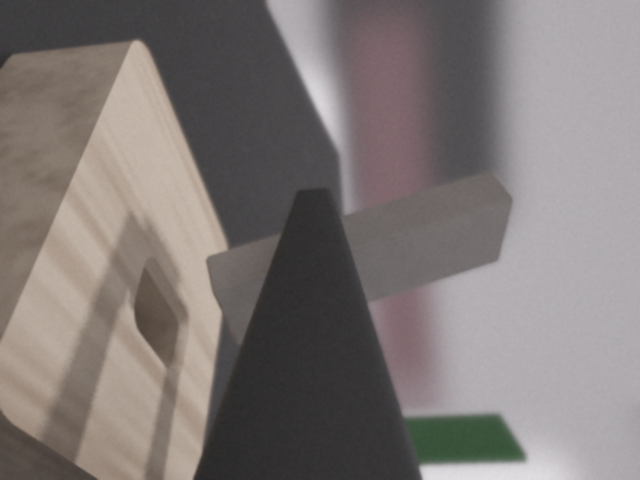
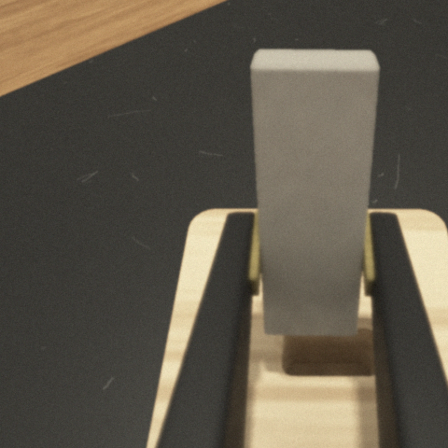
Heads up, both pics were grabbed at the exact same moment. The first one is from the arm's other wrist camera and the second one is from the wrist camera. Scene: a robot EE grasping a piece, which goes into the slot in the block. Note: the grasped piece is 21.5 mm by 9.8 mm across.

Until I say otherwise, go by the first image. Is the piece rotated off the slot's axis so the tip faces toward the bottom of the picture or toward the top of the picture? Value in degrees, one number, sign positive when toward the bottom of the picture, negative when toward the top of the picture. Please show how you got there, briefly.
Tip at (221, 303)
50 mm back along its center line: (442, 234)
If it were straight, that would be at (465, 288)
The difference has a component of 58.2 px toward the top of the picture
At about 4.77 px/mm, that's 58.2 / 4.77 = 12.2 mm
Its tail end leans asin(12.2 / 50) = 14° that way, so its tip points toward the bottom of the picture
So: +14
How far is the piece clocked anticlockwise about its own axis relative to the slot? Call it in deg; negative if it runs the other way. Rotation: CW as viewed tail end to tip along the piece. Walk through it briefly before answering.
Across its tip, its midline runs from (218, 287) to (224, 319)
Matched to the slot, that would run from (218, 287) to (224, 319)
So it's rolled about 0°
So: 0
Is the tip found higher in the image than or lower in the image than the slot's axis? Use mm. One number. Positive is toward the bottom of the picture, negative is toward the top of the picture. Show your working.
Tip at (221, 303), slot at (165, 319)
Gap along the axis ≈ 14.1 mm
Pushed straight in, it lands at (156, 307)
Its miss has a component of 12.6 px toward the top of the picture
Scale that way ≈ 4.68 px/mm
Offset = 12.6 / 4.68 = 2.7 mm
So: -2.7
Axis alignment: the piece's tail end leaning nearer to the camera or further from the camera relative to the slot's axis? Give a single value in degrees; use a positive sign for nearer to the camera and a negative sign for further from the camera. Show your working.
If it were straight, the piece would be seen about 74° from end-on
It's seen about 84° from end-on
Its tail end leans 84 - 74 = 10° further from the camera, so its tip points nearer to the camera
So: -10
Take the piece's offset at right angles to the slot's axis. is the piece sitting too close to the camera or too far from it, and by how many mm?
too close to the camera, 4.4 mm
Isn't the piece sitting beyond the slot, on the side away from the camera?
No
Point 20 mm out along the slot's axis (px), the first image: (254, 314)
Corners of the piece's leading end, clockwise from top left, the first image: (205, 259), (229, 312), (236, 343), (211, 291)
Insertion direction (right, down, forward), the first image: [-0.99, 0.07, 0.10]
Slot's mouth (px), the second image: (330, 348)
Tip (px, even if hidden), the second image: (310, 322)
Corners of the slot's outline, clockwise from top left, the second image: (282, 324), (377, 324), (381, 373), (280, 373)
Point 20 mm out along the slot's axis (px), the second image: (333, 309)
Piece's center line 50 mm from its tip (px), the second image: (313, 126)
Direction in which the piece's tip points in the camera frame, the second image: [-0.01, 0.84, 0.55]
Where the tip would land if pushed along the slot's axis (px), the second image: (310, 348)
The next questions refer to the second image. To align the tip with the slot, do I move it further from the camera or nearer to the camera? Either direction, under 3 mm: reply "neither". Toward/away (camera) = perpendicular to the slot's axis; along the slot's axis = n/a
neither
